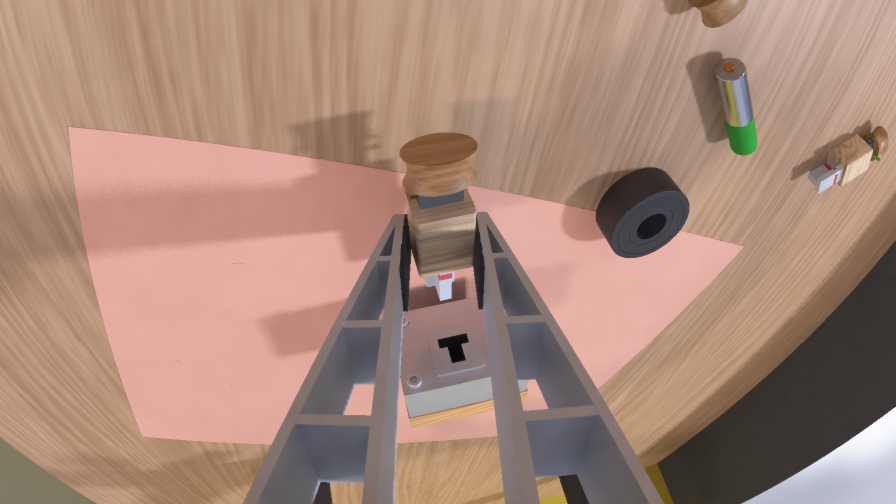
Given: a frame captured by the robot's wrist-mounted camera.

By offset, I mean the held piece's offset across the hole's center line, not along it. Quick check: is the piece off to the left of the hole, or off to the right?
It's off to the left.
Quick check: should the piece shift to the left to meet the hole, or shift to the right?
It should shift to the right.
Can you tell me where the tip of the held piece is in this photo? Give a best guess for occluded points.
(442, 288)
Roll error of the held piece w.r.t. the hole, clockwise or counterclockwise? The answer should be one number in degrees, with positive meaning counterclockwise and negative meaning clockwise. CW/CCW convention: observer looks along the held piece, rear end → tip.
2
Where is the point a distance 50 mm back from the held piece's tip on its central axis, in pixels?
(440, 198)
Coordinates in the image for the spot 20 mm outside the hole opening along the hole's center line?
(454, 323)
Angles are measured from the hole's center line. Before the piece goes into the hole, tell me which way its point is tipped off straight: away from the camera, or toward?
Away
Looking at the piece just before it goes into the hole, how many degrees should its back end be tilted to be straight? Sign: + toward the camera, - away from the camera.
-2°
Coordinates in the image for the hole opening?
(455, 348)
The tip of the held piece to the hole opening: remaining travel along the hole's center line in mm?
24.6 mm
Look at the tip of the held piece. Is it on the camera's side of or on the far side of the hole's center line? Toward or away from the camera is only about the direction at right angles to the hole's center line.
Far side
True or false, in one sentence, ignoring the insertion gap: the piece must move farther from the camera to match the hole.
False, it must not move farther from the camera.
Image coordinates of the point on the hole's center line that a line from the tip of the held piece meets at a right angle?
(453, 317)
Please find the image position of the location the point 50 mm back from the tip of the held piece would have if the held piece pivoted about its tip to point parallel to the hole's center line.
(434, 195)
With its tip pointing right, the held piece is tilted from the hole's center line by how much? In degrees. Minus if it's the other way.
-2
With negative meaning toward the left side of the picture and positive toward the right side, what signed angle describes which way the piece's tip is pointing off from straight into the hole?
-2°
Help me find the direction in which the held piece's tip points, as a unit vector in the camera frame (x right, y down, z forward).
[0.01, 0.64, 0.77]
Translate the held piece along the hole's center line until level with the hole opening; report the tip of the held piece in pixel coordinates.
(444, 322)
